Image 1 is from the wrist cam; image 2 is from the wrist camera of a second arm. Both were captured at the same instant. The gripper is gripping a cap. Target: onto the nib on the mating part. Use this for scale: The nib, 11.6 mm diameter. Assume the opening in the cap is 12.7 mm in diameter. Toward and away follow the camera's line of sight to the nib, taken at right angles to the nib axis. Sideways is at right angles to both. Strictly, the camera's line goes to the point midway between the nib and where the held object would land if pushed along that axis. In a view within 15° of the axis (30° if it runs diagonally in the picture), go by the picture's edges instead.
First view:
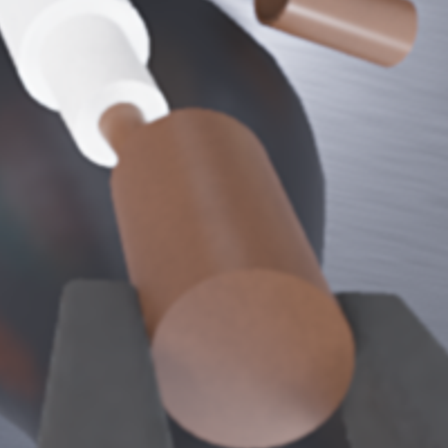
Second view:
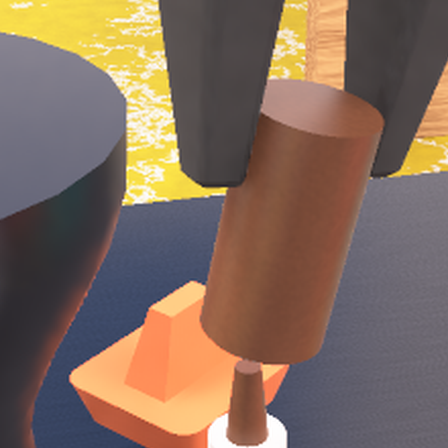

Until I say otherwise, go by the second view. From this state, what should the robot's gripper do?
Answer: Swing the cap's rear end 11° left, pivoting on its leading end. Shift the cap 2 mm left and 5 mm away from the camera. Then slide it straight on.
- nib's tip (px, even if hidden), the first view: (150, 177)
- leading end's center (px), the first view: (190, 180)
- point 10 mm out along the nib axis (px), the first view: (181, 232)
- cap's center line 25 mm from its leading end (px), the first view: (240, 328)
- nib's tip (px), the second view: (248, 366)
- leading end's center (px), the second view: (260, 330)
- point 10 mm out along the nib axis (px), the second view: (249, 299)
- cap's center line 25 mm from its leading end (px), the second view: (307, 142)
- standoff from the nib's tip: 8 mm
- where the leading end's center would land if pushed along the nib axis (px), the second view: (259, 386)
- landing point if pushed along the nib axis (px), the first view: (164, 136)
